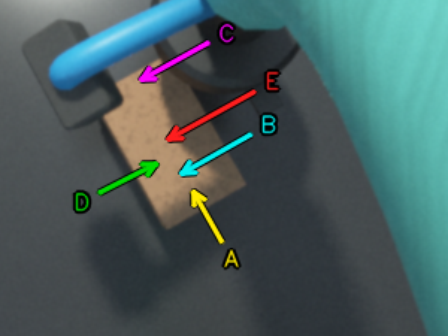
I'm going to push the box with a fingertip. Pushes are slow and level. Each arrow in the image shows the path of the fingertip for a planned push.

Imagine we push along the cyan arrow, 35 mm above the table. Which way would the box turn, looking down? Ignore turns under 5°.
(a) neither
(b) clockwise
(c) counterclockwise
b
